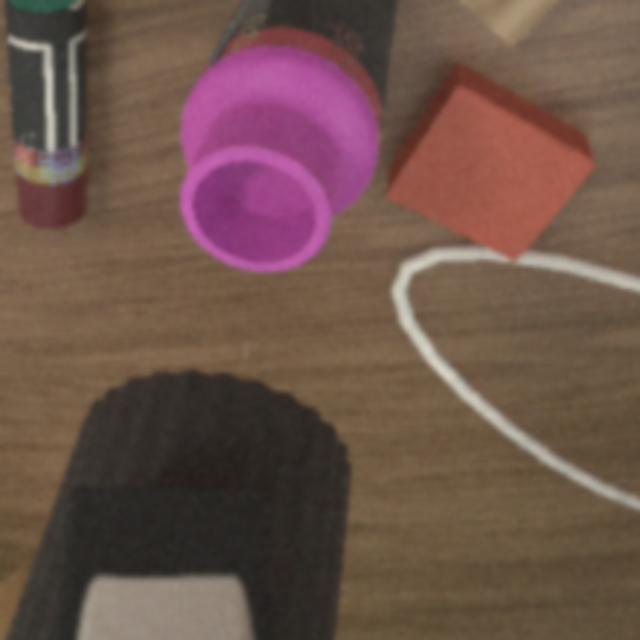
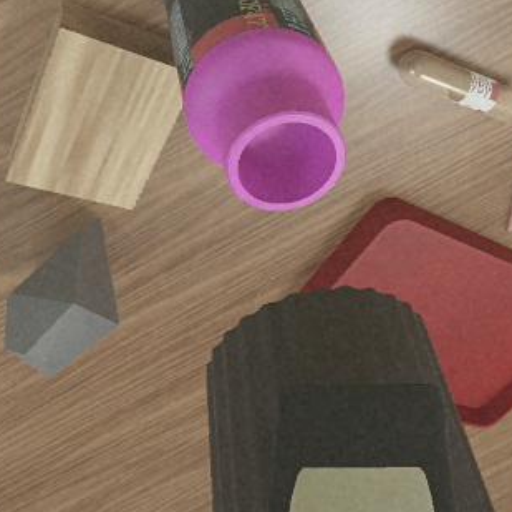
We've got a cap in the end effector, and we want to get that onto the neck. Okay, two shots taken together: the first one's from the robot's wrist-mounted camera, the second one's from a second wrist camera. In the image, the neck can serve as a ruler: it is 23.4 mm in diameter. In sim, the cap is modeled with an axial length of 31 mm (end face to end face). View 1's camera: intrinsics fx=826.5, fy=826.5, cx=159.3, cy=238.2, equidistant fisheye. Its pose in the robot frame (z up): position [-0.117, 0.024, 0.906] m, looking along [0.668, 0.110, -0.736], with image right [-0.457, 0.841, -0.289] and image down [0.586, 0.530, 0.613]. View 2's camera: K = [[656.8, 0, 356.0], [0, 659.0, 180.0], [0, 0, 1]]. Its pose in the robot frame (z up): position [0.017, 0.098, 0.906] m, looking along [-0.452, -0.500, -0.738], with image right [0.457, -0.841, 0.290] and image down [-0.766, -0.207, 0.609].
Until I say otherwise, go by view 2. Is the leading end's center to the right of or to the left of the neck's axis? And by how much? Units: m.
Left, 0.0050 m

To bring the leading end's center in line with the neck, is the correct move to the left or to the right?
Right

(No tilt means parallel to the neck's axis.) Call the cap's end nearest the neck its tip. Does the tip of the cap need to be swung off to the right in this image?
No.

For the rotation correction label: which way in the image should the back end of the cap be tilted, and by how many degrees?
Right, 4°

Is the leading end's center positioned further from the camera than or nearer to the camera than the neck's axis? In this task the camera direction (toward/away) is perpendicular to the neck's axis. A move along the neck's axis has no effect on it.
Nearer

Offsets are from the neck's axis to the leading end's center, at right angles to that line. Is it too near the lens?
Yes
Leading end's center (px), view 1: [214, 461]
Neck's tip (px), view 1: [253, 214]
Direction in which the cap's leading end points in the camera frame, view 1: [0.21, -0.62, 0.75]
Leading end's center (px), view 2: [320, 362]
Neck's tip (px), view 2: [288, 164]
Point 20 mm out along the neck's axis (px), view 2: [313, 235]
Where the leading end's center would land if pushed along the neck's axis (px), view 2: [261, 168]
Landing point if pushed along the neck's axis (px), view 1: [286, 222]

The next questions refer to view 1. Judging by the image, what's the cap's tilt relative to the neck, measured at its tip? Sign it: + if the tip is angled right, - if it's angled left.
-4°
